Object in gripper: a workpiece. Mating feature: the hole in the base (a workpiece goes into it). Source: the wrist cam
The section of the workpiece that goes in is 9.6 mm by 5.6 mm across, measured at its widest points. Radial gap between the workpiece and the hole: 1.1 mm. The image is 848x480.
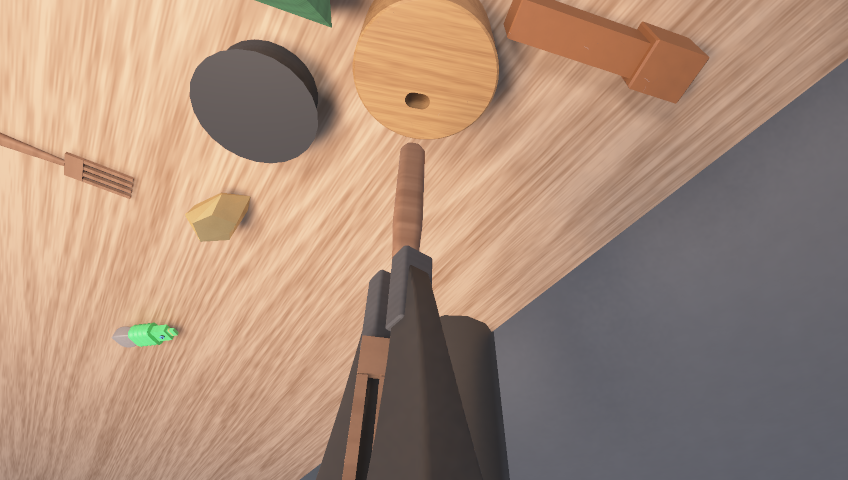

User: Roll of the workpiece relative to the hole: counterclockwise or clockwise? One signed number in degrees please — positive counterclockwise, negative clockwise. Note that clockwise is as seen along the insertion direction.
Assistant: 0
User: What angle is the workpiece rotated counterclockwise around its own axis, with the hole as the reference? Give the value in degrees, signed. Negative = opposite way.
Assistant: 0
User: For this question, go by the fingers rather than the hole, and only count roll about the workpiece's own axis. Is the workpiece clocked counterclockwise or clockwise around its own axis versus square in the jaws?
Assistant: counterclockwise
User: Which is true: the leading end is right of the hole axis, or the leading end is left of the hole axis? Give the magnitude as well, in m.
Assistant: left, 0.0005 m
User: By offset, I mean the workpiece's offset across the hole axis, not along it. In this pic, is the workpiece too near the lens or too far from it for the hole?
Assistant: Too near
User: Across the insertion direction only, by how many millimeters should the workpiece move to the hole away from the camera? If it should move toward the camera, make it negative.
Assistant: +4.4 mm
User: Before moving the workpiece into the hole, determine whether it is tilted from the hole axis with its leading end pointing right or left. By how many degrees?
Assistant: 0°
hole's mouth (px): [417, 101]
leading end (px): [413, 146]
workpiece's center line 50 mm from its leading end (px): [406, 233]
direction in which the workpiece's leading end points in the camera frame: [0.00, -0.69, 0.72]
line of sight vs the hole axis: 27°
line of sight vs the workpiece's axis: 32°
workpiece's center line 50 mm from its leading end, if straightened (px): [406, 233]
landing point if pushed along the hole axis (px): [417, 92]
